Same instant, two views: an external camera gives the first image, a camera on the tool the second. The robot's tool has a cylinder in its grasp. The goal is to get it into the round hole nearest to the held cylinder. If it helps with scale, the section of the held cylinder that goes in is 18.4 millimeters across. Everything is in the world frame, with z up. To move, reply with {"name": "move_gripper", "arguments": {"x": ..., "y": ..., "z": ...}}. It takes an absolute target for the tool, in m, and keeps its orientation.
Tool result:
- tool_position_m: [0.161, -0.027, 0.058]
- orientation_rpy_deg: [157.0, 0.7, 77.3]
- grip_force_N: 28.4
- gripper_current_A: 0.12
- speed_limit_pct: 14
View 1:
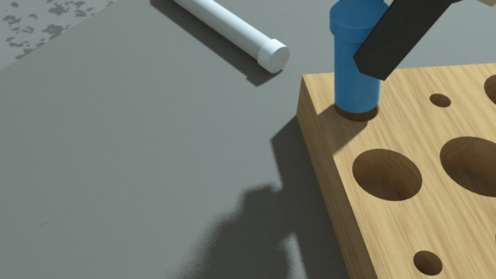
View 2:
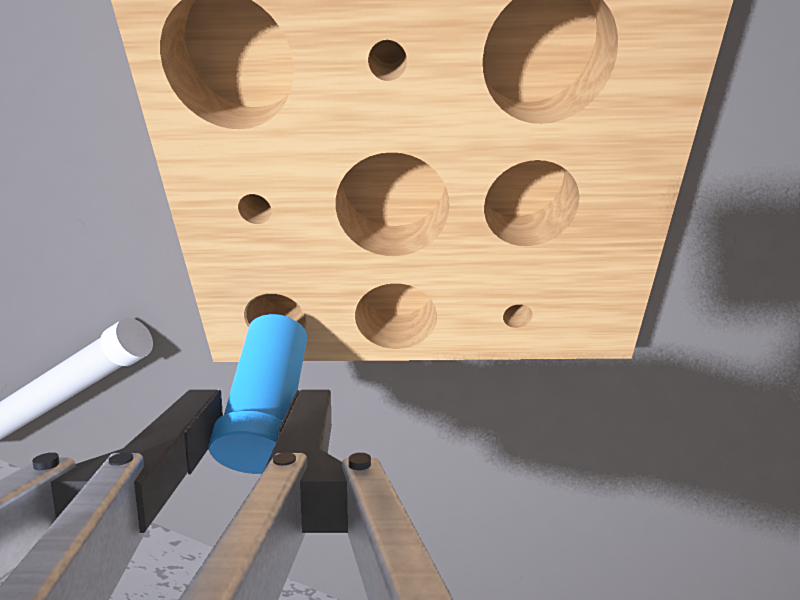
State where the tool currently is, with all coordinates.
[0.161, -0.027, 0.058]
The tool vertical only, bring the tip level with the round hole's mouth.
{"name": "move_gripper", "arguments": {"x": 0.161, "y": -0.027, "z": 0.053}}
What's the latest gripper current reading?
0.12 A
